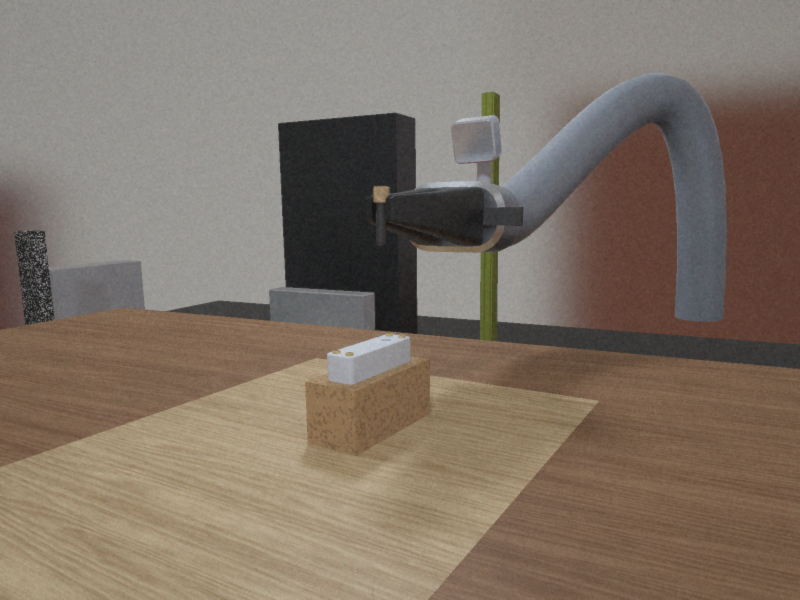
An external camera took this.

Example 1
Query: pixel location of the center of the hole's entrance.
(386, 340)
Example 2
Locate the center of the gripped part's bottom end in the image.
(380, 245)
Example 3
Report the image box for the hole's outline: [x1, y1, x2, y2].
[380, 338, 391, 341]
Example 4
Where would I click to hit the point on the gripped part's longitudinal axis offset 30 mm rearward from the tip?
(381, 201)
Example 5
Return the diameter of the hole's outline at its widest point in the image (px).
10 px
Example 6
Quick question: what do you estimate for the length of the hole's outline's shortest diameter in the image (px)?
2 px
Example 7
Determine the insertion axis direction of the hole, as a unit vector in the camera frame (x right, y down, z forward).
[0.01, 0.99, 0.17]
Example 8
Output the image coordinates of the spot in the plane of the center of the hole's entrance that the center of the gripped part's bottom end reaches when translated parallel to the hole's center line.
(382, 341)
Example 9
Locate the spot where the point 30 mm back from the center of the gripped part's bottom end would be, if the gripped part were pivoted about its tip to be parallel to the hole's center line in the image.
(379, 201)
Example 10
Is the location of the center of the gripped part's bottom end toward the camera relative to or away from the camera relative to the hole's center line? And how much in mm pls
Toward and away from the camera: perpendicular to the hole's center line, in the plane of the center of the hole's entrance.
Can't tell exactly from this view: somewhere between 9 mm toward and 5 mm away. A closer look or another angle would help.
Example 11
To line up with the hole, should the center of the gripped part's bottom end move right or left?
Right
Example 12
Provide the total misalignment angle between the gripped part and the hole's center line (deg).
4°
